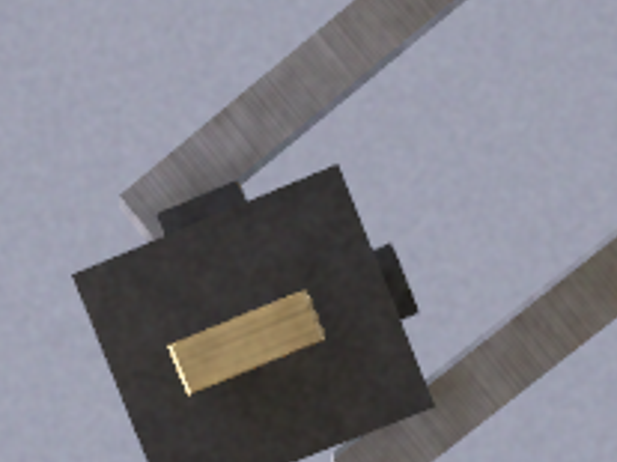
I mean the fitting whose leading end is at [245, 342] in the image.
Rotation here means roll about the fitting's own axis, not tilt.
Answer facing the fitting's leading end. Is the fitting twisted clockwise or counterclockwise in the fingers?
Clockwise
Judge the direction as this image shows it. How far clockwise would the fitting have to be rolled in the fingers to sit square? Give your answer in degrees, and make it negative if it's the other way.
-17
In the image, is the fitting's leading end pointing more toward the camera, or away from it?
Toward
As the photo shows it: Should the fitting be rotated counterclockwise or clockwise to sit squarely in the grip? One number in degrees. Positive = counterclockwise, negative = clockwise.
17
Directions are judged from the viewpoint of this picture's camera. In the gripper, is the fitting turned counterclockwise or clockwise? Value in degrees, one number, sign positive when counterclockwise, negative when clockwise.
-17
